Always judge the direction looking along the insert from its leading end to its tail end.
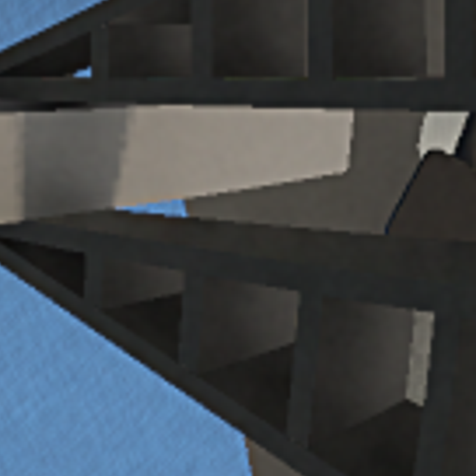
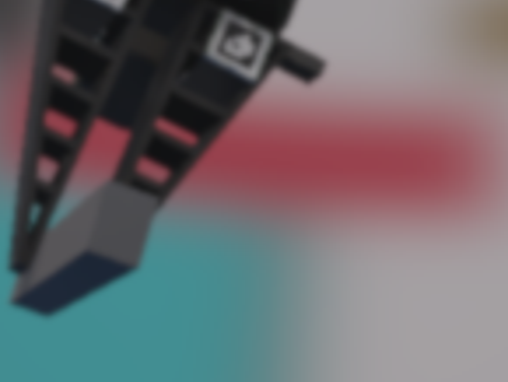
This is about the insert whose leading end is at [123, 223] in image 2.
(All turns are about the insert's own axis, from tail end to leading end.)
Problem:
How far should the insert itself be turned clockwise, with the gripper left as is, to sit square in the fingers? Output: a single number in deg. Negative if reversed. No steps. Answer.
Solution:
6
